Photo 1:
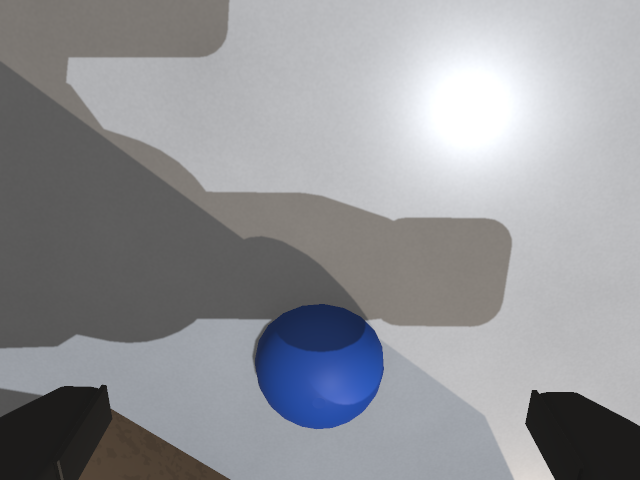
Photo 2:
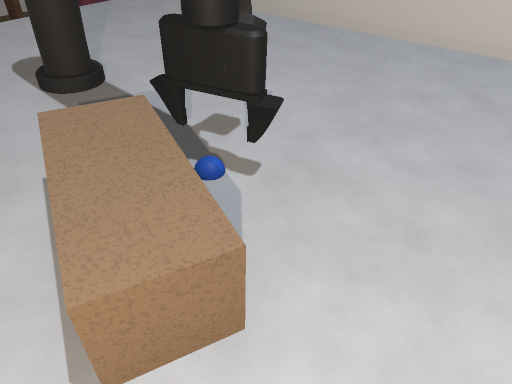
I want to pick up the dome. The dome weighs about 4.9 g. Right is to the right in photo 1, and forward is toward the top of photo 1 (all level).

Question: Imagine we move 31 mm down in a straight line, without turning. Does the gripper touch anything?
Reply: No.
